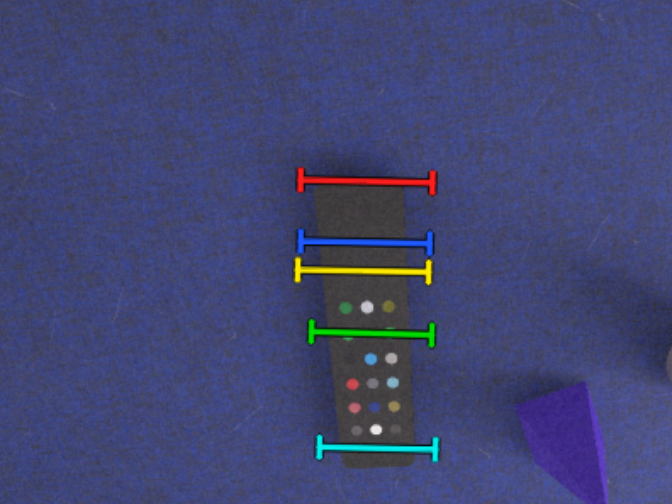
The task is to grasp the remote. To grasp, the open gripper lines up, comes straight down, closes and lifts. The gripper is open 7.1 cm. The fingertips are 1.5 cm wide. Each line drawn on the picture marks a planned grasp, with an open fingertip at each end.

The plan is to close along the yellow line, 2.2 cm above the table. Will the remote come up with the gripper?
No.
